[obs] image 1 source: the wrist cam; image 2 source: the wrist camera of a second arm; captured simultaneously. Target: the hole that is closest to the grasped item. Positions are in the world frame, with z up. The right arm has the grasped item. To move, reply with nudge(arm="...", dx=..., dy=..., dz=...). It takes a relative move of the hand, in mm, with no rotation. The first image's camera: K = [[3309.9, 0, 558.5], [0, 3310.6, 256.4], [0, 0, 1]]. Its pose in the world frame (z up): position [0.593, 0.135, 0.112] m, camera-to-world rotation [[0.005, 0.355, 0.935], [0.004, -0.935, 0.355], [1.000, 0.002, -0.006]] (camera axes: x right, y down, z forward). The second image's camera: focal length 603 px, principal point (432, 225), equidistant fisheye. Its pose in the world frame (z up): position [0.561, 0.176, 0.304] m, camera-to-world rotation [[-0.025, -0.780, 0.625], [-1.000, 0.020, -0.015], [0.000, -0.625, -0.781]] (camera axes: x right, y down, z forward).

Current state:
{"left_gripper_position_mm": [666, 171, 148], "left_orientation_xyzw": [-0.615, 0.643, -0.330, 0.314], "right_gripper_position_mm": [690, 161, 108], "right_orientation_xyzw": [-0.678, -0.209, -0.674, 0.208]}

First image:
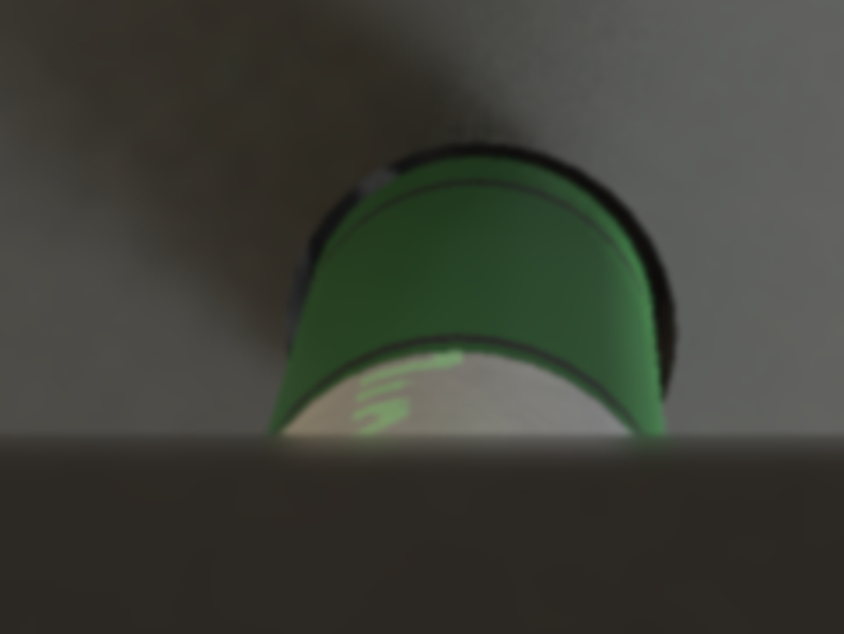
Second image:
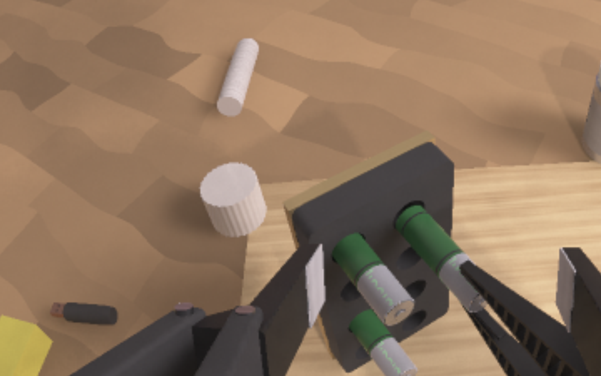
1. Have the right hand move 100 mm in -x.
nudge(arm="right", dx=-100, dy=0, dz=0)
